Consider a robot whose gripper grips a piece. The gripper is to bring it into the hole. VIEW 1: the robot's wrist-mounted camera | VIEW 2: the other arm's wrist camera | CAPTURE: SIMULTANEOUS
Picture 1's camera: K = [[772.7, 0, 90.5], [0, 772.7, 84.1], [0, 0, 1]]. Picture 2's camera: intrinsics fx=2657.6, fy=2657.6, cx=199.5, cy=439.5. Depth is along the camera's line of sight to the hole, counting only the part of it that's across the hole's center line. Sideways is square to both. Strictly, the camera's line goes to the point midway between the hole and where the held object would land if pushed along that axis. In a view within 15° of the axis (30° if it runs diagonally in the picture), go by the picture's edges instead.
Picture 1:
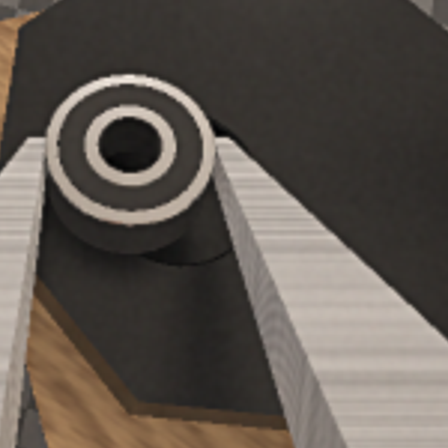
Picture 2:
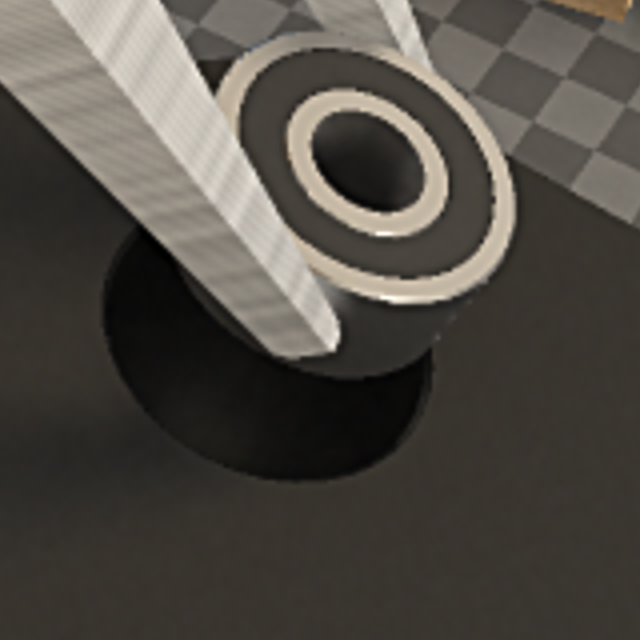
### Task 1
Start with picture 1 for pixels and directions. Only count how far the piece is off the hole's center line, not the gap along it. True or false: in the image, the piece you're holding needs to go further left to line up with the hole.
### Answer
False
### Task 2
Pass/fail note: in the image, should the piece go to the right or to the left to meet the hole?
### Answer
To the right
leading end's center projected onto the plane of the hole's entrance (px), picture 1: (126, 183)
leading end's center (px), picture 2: (310, 241)
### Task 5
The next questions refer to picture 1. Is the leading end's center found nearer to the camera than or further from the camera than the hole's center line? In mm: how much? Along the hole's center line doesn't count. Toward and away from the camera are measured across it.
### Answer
nearer, 3.0 mm
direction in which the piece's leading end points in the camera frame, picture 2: [-0.37, 0.50, 0.78]
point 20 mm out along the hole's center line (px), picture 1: (193, 141)
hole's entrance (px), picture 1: (178, 183)
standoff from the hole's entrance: 2.7 mm
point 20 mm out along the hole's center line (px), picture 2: (337, 209)
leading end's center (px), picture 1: (127, 178)
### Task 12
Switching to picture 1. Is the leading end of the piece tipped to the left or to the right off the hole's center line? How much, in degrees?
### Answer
right, 3 degrees
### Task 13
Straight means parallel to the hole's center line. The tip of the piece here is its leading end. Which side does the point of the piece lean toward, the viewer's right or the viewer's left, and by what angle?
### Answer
The viewer's right, 3°
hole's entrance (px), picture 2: (269, 333)
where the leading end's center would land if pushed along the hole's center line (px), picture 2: (301, 257)
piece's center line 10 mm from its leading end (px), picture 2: (353, 181)
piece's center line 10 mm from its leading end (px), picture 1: (129, 153)
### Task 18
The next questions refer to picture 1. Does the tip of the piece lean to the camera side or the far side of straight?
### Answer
It leans to the camera side, by 4°.
